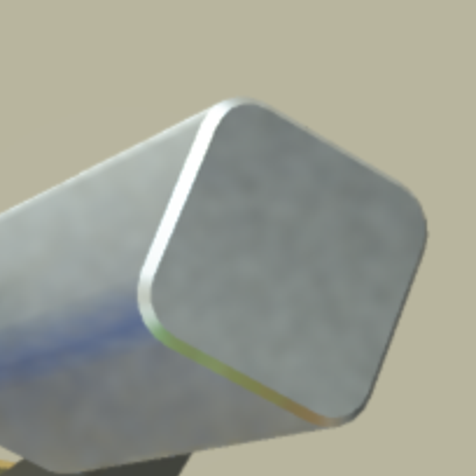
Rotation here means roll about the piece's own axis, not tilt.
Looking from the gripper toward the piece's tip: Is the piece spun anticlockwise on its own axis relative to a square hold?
yes

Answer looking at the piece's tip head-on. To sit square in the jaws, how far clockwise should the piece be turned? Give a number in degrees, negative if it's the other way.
-16

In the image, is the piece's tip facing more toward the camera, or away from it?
toward

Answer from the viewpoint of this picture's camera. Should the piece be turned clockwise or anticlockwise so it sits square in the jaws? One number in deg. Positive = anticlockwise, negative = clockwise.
16
